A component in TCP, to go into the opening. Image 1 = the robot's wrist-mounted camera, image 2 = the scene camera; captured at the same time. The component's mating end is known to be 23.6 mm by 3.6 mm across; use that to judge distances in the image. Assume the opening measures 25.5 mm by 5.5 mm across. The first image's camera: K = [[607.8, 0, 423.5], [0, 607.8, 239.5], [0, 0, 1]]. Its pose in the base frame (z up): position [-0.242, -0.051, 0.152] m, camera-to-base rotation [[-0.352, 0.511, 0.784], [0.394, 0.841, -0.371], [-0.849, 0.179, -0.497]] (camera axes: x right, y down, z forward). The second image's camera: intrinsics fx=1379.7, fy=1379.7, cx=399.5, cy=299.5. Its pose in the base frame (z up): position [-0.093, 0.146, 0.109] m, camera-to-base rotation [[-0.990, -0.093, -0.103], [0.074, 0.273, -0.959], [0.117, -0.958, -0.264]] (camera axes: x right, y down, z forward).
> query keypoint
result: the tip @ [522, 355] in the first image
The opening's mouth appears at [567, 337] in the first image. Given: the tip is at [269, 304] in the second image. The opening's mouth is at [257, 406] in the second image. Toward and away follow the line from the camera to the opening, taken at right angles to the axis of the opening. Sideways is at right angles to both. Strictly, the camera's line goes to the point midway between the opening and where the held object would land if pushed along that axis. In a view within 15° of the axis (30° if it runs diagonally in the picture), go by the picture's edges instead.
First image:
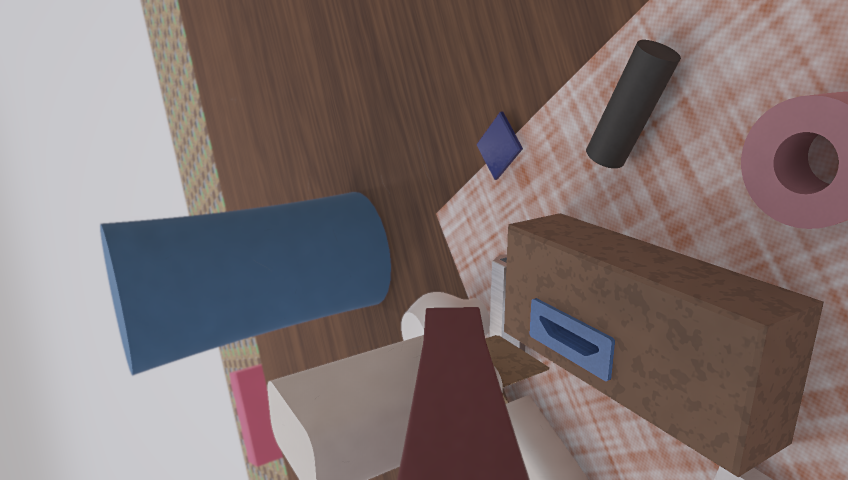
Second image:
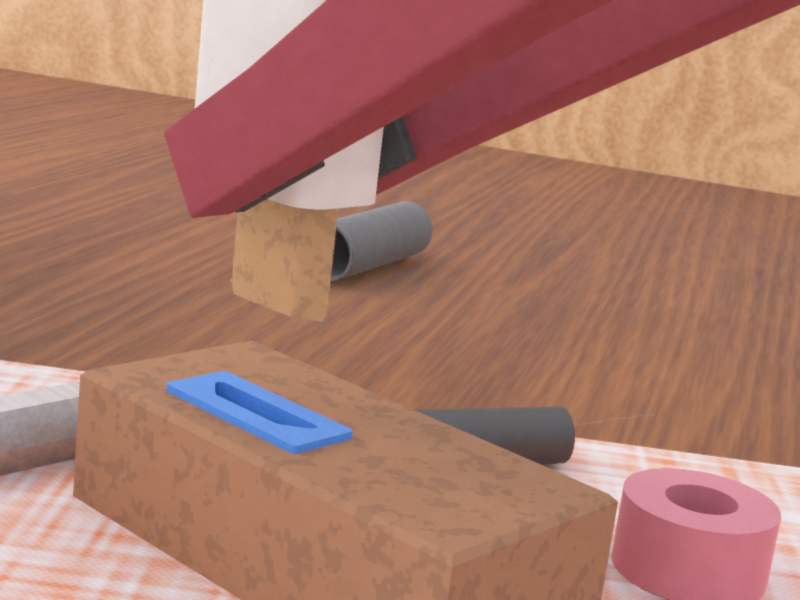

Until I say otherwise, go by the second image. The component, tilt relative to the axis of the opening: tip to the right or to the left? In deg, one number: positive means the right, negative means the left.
0
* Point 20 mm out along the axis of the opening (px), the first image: [517, 355]
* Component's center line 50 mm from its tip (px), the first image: [370, 409]
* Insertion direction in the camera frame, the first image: [0.85, -0.18, 0.50]
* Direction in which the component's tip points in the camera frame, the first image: [0.85, -0.18, 0.50]
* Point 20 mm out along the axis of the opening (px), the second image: [268, 294]
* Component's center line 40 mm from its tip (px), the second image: [293, 64]
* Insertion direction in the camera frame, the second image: [-0.12, 0.96, 0.26]
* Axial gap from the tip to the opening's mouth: 18 mm
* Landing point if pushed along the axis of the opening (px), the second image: [259, 407]
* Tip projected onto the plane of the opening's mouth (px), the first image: [568, 339]
